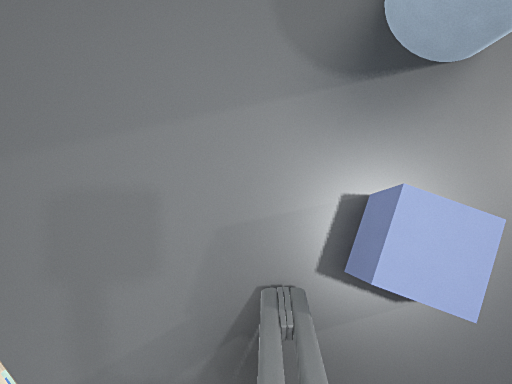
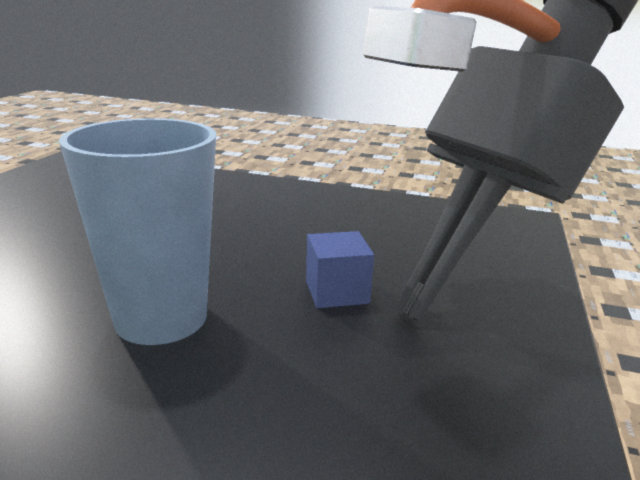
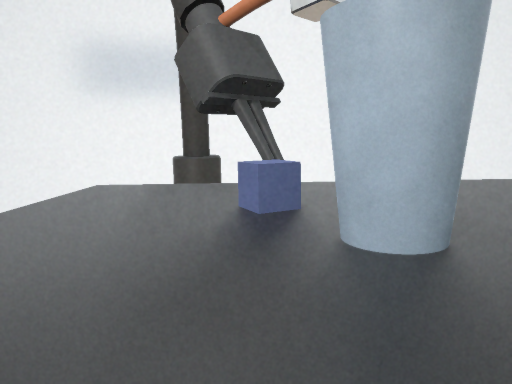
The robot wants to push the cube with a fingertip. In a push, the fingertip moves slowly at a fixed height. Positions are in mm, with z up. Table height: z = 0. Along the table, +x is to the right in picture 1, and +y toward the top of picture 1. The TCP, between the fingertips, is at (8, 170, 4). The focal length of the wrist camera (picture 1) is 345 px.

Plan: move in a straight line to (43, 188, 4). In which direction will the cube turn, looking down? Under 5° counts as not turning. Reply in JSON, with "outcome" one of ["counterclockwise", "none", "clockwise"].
{"outcome": "none"}

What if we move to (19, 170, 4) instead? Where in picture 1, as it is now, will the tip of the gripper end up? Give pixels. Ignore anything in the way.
(310, 293)

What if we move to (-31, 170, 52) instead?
(161, 323)
